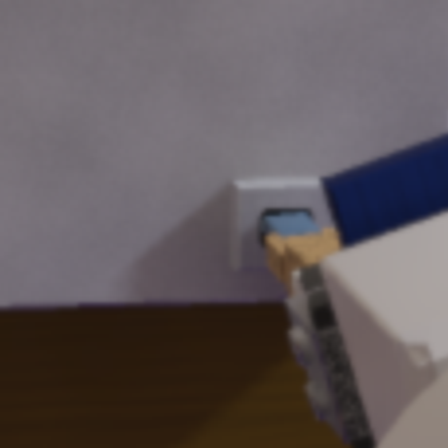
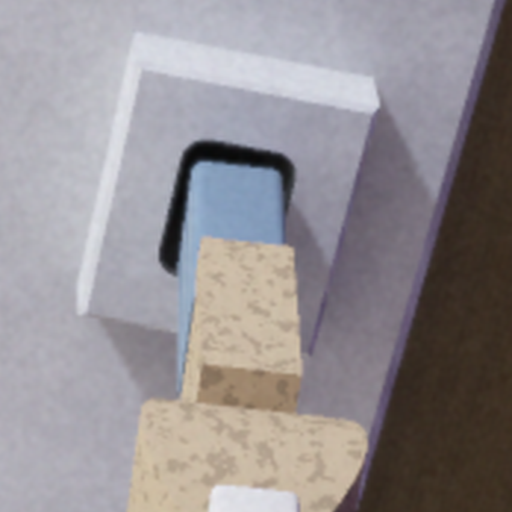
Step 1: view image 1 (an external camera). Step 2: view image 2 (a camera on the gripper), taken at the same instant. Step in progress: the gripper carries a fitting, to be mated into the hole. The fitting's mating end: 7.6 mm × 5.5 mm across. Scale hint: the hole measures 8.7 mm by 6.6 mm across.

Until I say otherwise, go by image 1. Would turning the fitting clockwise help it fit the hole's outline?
Yes.

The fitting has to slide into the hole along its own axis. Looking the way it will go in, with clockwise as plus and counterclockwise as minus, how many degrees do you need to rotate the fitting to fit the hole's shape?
+5°

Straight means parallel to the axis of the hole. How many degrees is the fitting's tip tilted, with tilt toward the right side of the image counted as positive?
2°

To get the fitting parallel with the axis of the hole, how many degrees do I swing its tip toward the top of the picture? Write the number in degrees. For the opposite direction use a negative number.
+2

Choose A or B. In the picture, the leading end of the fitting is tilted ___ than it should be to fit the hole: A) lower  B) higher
A

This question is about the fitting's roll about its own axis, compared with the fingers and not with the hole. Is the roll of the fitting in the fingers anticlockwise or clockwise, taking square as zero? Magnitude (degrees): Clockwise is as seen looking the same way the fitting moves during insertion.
Clockwise, 13°

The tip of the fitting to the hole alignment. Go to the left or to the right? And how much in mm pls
Right, 0.1 mm

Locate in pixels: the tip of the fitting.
[285, 229]

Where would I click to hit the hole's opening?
[285, 228]

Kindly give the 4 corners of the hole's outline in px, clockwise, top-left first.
[261, 210], [311, 208], [310, 246], [260, 247]

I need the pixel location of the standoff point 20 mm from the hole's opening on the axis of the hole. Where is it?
[310, 254]

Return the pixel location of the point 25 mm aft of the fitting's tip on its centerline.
[310, 258]

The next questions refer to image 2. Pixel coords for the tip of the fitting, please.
[230, 220]

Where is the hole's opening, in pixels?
[226, 215]

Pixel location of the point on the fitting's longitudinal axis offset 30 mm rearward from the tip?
[236, 466]

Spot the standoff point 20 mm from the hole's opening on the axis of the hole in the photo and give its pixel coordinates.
[244, 360]

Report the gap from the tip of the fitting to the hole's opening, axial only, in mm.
0.3 mm

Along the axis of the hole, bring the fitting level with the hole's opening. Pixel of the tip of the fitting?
[229, 218]

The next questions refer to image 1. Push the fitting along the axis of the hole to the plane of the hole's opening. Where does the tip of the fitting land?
[285, 229]

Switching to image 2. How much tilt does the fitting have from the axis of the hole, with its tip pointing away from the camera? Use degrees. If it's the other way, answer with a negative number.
-1
